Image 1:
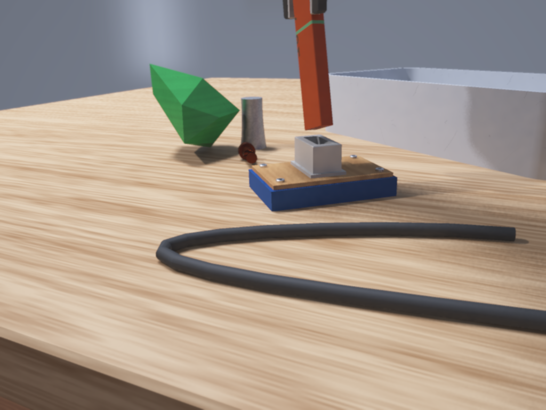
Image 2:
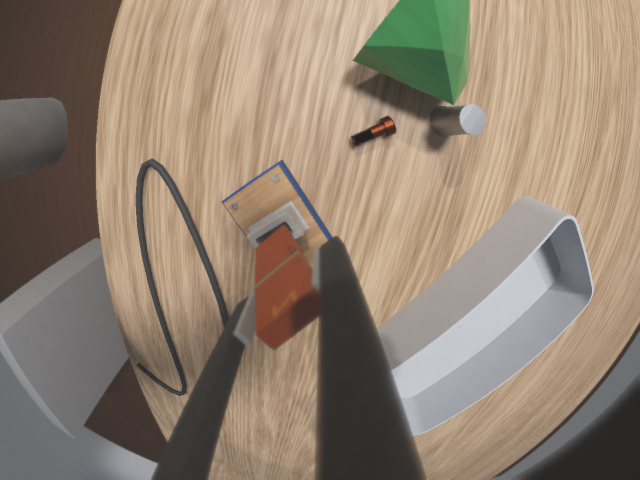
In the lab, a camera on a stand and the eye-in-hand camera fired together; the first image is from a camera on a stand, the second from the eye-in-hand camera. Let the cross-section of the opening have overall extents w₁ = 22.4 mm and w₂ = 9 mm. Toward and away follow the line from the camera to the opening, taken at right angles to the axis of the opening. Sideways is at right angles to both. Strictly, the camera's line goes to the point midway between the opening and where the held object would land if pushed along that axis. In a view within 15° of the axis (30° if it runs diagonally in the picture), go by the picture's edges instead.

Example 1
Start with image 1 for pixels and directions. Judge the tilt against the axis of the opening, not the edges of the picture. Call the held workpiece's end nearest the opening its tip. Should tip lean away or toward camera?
away
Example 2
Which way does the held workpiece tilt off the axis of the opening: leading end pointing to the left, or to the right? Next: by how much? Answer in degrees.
5 degrees right
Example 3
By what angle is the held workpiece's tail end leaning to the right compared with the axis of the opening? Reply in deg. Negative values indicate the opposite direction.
-5
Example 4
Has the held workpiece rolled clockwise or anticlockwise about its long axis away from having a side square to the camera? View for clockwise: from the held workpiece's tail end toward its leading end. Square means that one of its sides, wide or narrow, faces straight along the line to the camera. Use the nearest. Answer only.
anticlockwise
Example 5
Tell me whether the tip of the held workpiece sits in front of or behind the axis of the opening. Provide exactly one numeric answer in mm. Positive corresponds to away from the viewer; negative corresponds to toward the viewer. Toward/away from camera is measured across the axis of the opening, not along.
0.8
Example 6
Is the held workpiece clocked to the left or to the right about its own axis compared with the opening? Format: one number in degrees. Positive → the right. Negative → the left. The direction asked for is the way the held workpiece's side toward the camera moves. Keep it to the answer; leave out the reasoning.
5
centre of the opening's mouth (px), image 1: x=317, y=140
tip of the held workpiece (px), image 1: x=318, y=127
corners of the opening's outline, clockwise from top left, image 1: x=302, y=137, x=317, y=135, x=332, y=143, x=317, y=144
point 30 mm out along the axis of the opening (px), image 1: x=317, y=84
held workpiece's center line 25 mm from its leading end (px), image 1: x=314, y=82
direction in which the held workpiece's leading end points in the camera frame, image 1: [0.10, 0.99, 0.06]
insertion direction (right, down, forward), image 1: [0.03, 0.94, 0.33]
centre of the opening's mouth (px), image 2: x=274, y=236
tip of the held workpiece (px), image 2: x=273, y=241
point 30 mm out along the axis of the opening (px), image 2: x=263, y=259
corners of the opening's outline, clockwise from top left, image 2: x=254, y=239, x=285, y=220, x=294, y=233, x=263, y=251
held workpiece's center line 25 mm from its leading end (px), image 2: x=276, y=254
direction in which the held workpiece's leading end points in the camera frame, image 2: [-0.22, -0.23, 0.95]
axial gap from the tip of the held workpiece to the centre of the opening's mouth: 6.6 mm
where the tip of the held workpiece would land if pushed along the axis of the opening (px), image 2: x=275, y=237
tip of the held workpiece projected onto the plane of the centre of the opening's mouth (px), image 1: x=318, y=139
